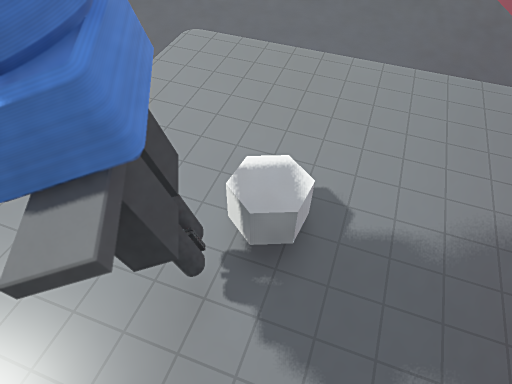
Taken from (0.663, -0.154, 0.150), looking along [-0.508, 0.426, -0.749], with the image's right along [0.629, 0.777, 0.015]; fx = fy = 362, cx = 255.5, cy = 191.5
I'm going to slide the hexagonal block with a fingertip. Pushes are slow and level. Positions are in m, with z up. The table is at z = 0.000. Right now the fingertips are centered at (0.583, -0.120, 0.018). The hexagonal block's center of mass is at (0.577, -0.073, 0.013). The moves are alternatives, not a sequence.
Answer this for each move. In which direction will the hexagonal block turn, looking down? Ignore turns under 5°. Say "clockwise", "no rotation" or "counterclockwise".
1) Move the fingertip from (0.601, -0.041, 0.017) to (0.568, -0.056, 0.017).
counterclockwise
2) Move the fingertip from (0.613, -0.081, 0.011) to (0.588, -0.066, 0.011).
counterclockwise
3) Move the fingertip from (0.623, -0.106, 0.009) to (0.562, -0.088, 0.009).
clockwise
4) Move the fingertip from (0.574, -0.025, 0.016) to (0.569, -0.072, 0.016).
counterclockwise
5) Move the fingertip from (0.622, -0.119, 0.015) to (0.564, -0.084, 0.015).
clockwise
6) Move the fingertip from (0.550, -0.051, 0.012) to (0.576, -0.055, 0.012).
clockwise
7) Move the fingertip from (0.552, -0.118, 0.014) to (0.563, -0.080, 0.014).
clockwise
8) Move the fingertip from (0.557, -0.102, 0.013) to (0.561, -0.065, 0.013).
clockwise
